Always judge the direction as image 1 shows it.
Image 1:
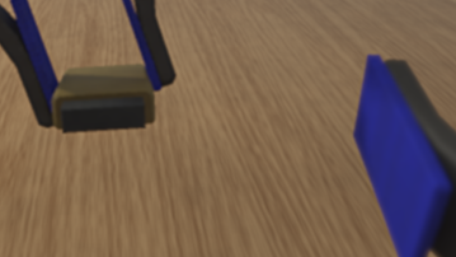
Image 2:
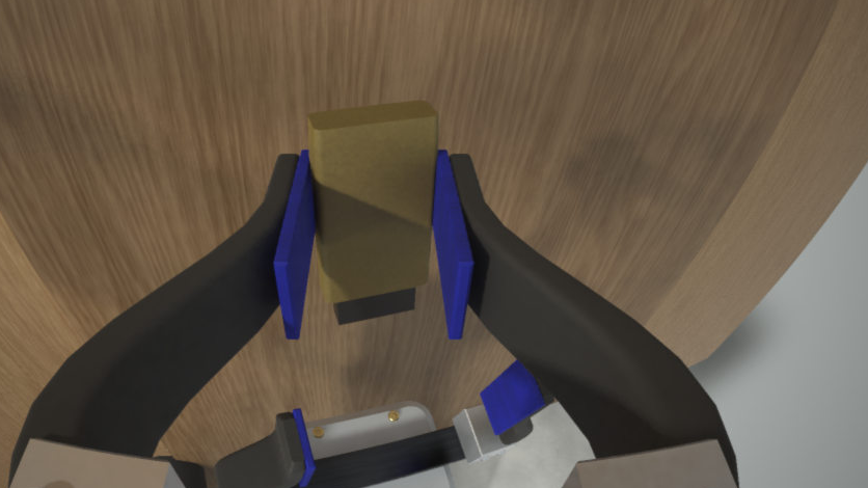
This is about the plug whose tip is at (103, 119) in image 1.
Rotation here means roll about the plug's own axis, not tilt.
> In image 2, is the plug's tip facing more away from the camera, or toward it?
away
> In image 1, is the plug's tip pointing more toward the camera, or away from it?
toward
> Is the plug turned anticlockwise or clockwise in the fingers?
clockwise
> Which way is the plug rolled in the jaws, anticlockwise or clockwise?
clockwise
